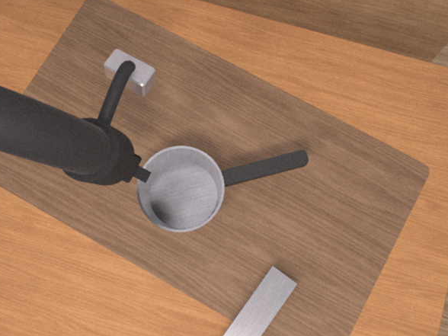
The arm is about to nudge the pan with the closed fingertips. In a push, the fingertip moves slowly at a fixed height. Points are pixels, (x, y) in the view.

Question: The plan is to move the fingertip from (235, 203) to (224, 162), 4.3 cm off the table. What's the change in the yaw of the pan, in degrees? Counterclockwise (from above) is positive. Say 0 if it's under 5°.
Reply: 27
